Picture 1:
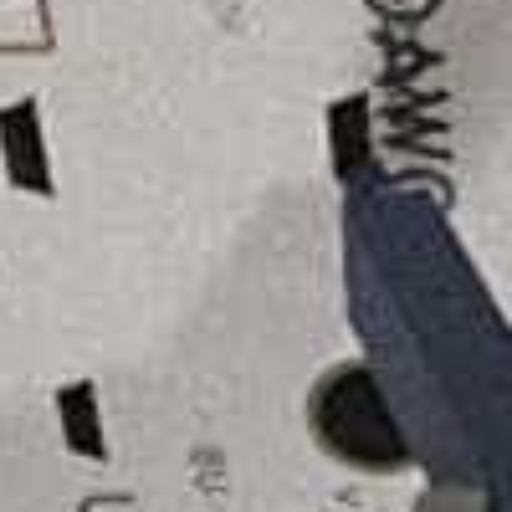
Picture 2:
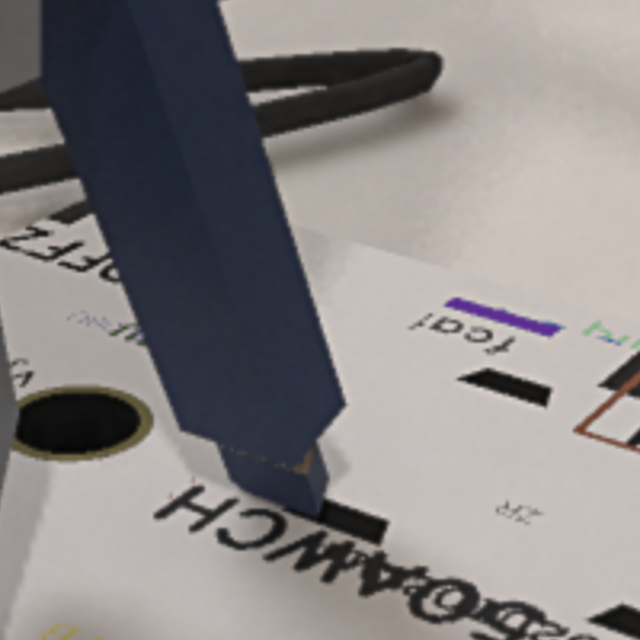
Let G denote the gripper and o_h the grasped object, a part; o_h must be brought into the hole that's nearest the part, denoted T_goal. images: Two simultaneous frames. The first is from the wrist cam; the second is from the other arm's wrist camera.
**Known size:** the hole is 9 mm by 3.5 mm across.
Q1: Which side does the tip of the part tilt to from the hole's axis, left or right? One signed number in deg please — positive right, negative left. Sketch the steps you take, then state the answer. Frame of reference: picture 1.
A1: Tip at [358, 199]
30 mm back along its center line: [474, 416]
If it were straight, that would be at [321, 412]
The difference has a component of 151.2 px right
At about 14.5 px/mm, that's 151.2 / 14.5 = 10.4 mm
Its rear end leans asin(10.4 / 30) = 20° that way, so its tip points left
Answer: -20
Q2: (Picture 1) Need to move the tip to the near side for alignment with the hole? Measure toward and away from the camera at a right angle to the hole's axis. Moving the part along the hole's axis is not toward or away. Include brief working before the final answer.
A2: Picture 1: tip at [358, 199], hole at [350, 142]
Picture 2: tip at [290, 493], hole at [342, 518]
Let g be the gap along the axis, d the offset away from picture 1's camera, and s the offset to the right in picture 1
s ≈ 1.4 mm
In picture 1 it looks 4.2 mm out along the axis: 0.46 g + 0.89 d - 0.01 s = 4.2
In picture 2 it looks 1.9 mm out along the axis: 0.85 g + 0.39 d - 0.36 s = 1.9
Solving: g = 0.9 mm, d = 4.3 mm
Answer: yes
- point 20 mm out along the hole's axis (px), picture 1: [326, 273]
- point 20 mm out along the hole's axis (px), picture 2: [346, 277]
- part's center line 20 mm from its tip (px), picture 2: [220, 298]
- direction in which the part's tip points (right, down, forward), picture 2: [0.20, 0.71, 0.67]
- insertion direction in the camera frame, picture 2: [-0.03, 0.88, 0.47]
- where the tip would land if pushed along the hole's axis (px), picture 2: [290, 501]
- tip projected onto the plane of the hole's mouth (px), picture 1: [358, 194]
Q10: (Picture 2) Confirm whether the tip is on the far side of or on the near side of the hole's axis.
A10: far side
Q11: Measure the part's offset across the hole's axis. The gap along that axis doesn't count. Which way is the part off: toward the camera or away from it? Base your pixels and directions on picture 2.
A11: Away from the camera, 2.4 mm.
